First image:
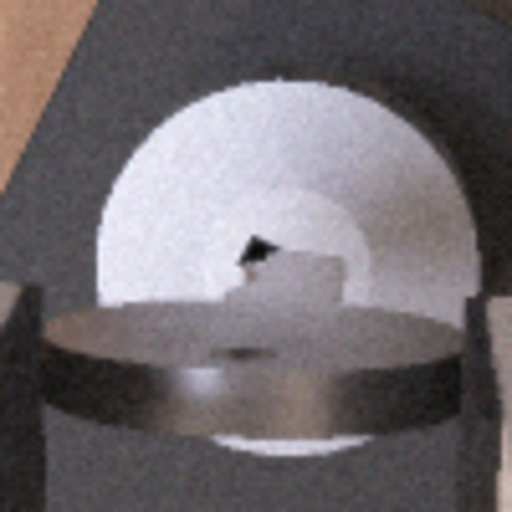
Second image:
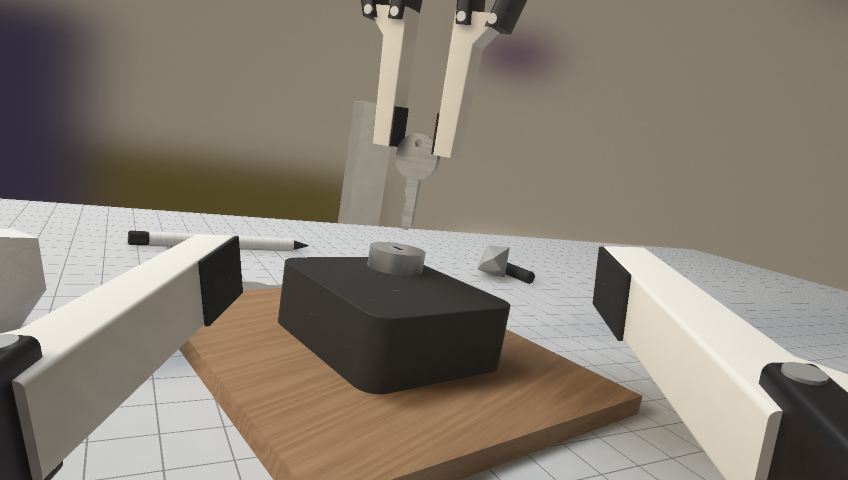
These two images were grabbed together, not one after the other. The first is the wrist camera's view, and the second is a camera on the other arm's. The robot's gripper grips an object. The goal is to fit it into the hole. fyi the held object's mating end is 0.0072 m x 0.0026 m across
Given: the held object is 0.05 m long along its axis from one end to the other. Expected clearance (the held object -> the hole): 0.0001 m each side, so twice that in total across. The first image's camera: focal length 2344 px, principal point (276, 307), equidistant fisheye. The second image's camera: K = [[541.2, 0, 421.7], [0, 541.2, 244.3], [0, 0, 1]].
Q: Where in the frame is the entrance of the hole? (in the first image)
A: (286, 271)
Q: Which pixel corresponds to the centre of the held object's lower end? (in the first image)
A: (296, 268)
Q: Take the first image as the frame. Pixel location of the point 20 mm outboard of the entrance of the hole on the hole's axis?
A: (272, 330)
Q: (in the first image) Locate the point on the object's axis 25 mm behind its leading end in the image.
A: (272, 324)
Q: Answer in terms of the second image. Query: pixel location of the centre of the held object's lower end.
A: (405, 229)
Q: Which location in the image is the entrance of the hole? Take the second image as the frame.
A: (397, 248)
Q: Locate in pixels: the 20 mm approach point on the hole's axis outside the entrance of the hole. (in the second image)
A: (403, 211)
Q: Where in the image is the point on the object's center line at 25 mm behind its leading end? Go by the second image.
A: (413, 182)
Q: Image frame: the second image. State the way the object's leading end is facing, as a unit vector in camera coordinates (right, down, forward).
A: [-0.17, 0.98, 0.12]
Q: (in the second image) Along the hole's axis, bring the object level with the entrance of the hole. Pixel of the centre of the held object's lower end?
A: (402, 248)
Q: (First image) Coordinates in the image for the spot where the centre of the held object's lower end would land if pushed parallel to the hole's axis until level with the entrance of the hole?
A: (302, 241)
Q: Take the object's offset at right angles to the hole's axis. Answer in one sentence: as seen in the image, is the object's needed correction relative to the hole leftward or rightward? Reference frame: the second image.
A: Its needed correction is leftward.
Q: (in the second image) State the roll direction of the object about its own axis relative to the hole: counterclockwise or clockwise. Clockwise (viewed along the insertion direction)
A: counterclockwise
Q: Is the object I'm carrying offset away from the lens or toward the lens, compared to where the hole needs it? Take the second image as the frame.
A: It's offset away from the lens.
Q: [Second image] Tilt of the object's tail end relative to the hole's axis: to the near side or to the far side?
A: far side
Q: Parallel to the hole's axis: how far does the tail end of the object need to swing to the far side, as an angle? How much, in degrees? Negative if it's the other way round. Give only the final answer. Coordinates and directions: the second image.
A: -4
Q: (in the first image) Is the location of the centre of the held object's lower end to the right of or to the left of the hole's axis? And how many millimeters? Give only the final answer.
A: 1 mm right
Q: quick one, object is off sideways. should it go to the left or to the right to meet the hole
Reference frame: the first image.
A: to the left
